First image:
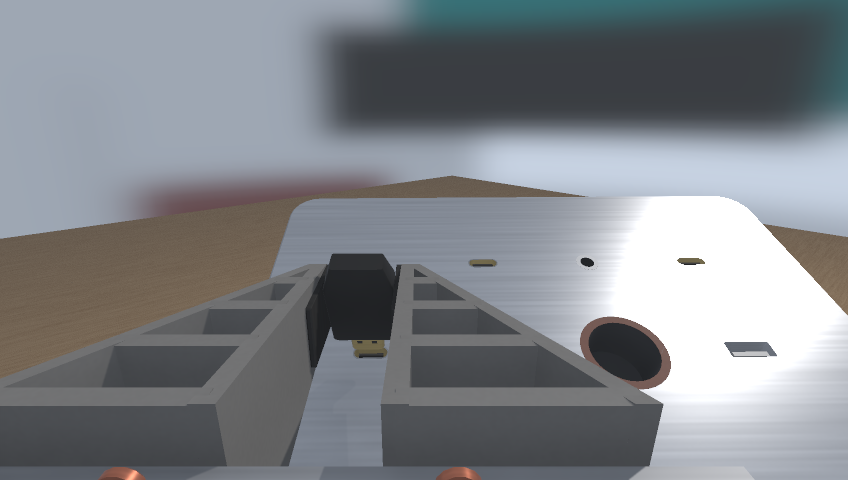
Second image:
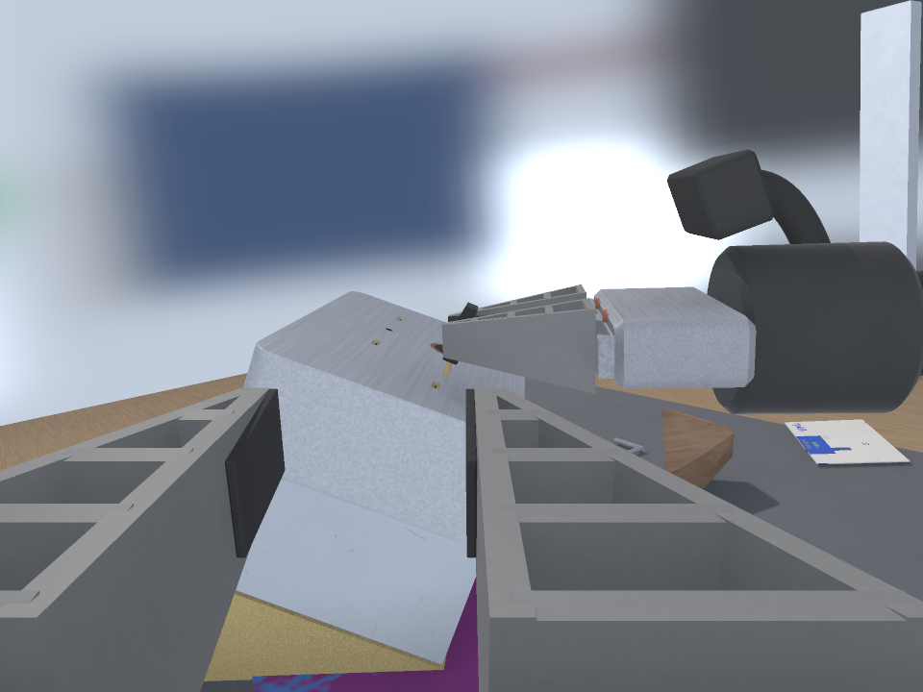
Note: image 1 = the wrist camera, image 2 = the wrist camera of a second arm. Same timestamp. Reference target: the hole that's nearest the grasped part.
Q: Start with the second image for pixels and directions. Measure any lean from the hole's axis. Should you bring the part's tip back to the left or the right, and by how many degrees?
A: The right, 2°
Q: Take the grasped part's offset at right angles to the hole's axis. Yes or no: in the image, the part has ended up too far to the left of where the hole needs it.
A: No
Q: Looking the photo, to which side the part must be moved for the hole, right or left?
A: Left
